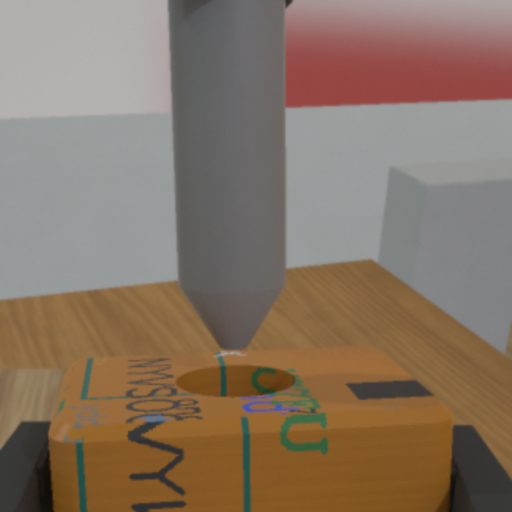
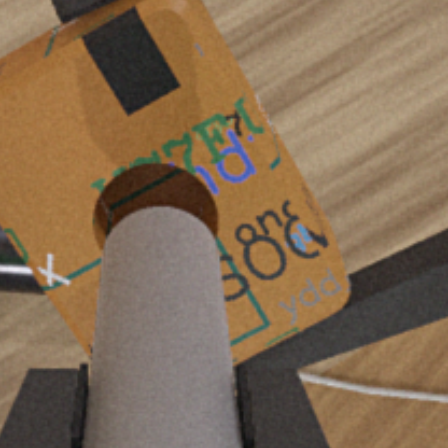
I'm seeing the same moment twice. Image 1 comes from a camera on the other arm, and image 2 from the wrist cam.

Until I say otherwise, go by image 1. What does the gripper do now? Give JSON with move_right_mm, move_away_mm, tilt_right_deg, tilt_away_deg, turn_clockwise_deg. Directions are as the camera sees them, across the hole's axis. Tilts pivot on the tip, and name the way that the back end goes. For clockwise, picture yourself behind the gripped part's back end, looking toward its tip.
{"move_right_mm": 0.3, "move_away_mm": 0.7, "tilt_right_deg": 0, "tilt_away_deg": 0, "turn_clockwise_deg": 0}
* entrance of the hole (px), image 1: (235, 380)
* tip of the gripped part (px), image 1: (233, 346)
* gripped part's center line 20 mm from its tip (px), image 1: (230, 214)
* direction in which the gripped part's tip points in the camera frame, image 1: [0.01, 0.97, 0.26]
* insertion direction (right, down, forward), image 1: [0.01, 0.97, 0.25]
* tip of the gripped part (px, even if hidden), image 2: (160, 236)
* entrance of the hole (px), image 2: (155, 222)
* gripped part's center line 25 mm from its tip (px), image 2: (161, 308)
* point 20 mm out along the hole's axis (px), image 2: (154, 275)
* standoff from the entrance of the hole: 5.5 mm
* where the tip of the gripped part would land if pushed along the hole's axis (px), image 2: (160, 222)
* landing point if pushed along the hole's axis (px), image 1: (234, 381)
